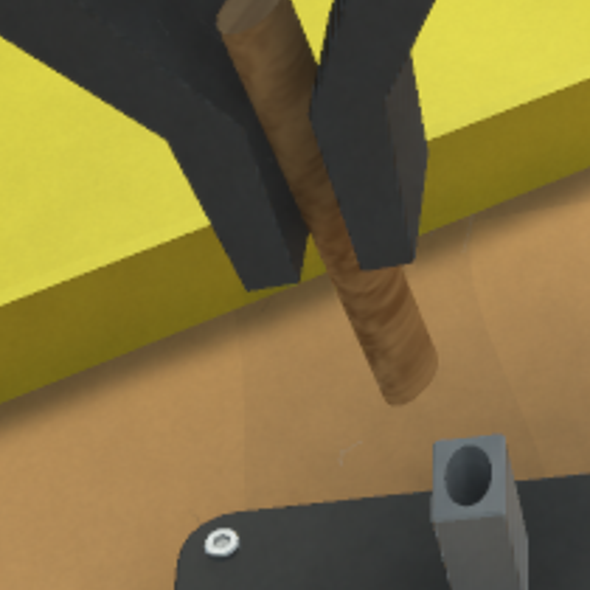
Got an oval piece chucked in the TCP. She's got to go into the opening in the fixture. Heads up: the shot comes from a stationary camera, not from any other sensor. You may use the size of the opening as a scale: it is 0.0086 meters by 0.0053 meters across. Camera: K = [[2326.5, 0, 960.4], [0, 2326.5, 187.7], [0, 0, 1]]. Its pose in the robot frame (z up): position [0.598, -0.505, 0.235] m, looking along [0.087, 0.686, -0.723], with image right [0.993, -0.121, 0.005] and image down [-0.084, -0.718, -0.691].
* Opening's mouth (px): (468, 475)
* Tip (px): (411, 376)
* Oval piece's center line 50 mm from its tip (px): (262, 31)
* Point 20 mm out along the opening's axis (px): (440, 361)
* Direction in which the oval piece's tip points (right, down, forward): [0.10, 0.69, 0.72]
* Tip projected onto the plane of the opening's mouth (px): (436, 472)
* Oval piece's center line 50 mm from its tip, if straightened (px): (319, 28)
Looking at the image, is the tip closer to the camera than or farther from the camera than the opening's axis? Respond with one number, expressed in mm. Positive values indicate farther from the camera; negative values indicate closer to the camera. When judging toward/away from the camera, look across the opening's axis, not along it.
2
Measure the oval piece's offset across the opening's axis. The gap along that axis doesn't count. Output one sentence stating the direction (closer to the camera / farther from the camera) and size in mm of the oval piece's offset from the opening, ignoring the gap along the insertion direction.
The oval piece is 2 mm farther from the camera.
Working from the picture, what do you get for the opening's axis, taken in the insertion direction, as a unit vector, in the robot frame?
[0.00, 0.00, -1.00]
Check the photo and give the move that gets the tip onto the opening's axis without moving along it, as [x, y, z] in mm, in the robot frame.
[3.6, -0.9, 0.0]
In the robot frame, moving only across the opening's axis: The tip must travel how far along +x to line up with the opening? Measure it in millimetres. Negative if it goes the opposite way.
4
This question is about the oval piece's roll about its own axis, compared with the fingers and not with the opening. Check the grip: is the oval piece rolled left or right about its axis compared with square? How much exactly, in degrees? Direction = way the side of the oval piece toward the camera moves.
Left, 28°
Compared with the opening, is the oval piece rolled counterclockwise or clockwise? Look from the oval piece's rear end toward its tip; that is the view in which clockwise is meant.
Clockwise
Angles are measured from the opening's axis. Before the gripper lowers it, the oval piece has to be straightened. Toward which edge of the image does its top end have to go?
Right
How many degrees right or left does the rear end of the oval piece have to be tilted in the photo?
6° right.
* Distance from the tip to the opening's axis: 4 mm
